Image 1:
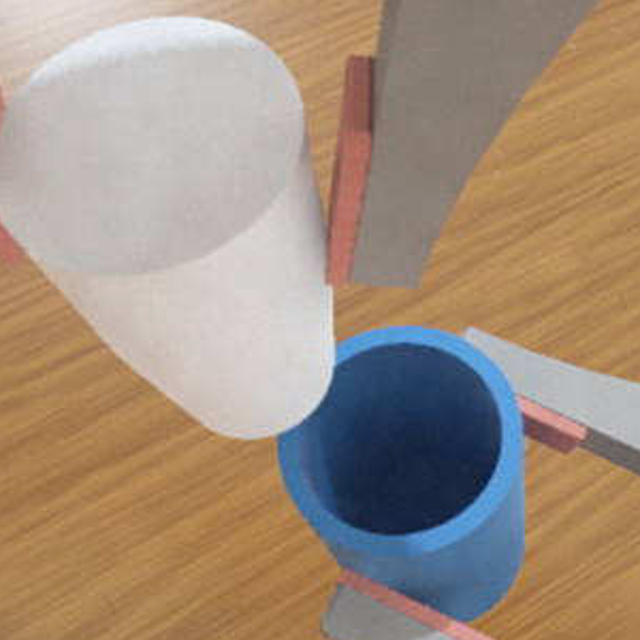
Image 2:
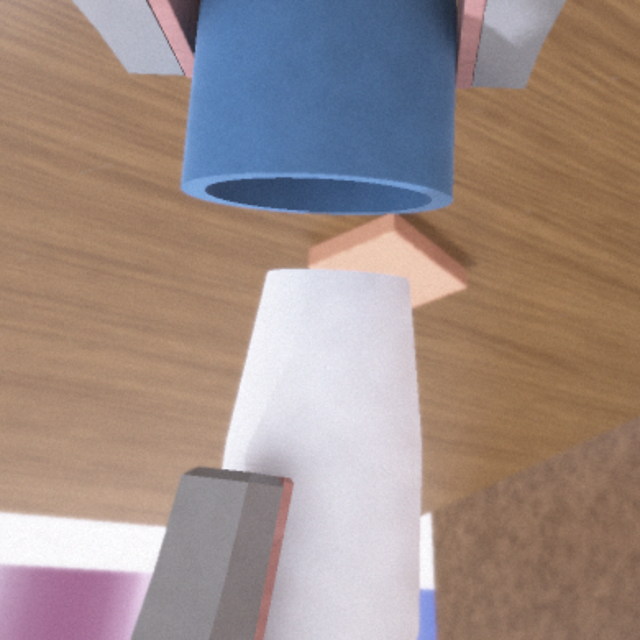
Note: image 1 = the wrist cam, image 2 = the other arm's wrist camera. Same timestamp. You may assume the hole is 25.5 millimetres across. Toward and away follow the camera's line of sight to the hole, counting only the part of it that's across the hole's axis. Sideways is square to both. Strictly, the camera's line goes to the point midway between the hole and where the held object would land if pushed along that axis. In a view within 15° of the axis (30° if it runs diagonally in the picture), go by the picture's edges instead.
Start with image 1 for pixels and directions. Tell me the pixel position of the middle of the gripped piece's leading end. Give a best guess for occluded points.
(255, 365)
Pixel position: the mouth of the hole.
(397, 434)
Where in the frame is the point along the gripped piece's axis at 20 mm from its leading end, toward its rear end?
(213, 279)
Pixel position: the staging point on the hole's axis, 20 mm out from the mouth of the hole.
(373, 363)
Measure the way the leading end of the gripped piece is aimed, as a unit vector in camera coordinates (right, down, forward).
[0.10, 0.42, 0.90]
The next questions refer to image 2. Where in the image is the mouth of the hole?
(321, 197)
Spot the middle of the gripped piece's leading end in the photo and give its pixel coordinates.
(339, 276)
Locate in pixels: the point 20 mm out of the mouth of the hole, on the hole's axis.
(309, 379)
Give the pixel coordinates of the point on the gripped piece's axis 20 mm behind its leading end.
(326, 433)
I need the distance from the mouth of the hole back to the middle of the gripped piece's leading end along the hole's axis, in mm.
8
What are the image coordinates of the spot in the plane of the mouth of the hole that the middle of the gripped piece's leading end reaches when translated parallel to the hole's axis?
(342, 217)
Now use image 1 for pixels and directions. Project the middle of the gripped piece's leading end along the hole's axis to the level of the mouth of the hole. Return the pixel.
(271, 393)
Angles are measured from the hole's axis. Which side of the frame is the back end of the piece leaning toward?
Right
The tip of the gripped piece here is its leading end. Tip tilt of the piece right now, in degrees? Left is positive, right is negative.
+3°
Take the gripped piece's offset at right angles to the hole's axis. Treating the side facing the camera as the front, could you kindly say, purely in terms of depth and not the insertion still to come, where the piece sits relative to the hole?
Behind it
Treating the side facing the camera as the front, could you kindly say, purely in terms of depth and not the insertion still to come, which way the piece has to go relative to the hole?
Toward the front
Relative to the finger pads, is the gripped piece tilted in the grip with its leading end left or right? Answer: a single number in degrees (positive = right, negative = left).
12
